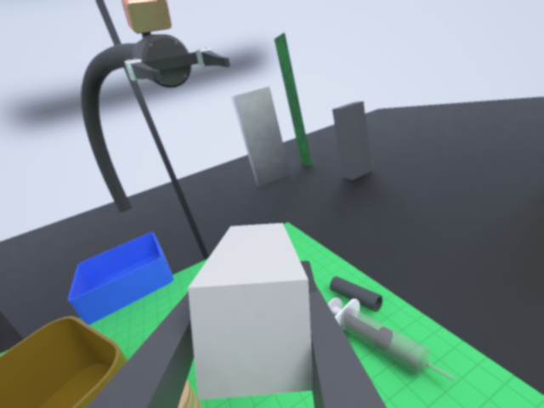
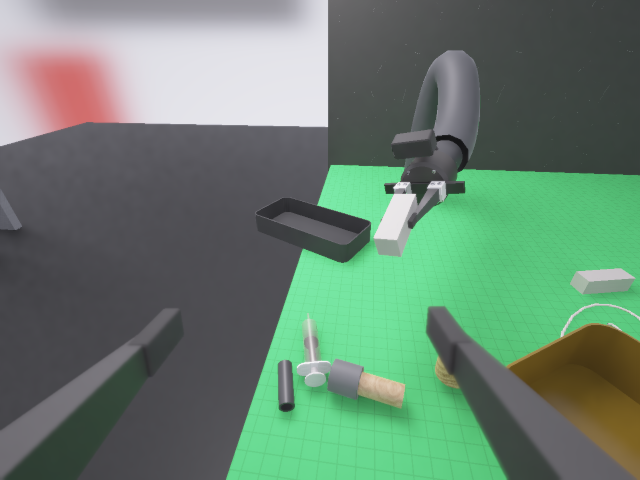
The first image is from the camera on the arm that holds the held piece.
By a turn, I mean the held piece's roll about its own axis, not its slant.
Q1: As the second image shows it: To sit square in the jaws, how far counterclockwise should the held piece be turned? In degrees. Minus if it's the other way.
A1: +2.4

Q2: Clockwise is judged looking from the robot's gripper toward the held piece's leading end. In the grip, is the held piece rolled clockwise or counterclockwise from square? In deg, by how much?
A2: Counterclockwise, 2.4°

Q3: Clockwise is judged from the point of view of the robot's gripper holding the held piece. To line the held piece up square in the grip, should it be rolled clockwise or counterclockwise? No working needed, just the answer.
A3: Clockwise
